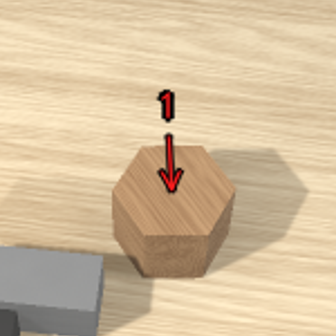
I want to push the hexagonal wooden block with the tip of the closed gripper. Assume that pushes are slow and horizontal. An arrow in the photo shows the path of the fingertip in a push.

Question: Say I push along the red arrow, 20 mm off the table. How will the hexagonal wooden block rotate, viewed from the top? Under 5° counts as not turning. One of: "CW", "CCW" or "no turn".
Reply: no turn
